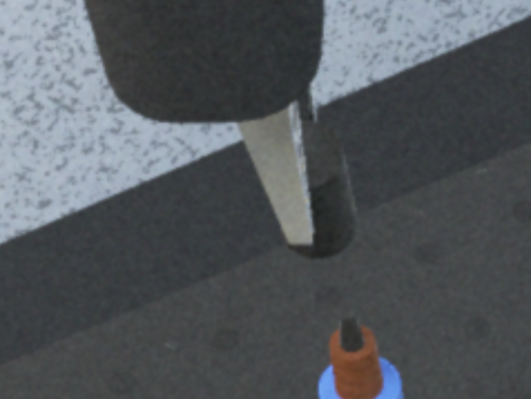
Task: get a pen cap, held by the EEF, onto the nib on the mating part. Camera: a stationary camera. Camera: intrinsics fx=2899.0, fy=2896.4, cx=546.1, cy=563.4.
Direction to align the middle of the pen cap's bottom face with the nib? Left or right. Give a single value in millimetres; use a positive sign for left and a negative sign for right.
-2.7

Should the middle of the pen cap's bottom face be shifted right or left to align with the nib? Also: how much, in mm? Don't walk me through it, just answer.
2.7 mm right

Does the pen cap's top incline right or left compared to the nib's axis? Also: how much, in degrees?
2 deg left

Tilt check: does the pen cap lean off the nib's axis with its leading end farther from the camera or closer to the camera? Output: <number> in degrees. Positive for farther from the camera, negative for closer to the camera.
11
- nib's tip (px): [347, 313]
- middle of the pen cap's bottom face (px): [319, 225]
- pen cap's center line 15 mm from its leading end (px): [311, 190]
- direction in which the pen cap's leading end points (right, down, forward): [0.05, 0.40, 0.92]
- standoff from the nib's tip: 30.3 mm
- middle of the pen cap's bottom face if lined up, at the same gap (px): [332, 224]
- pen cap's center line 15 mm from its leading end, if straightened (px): [311, 179]
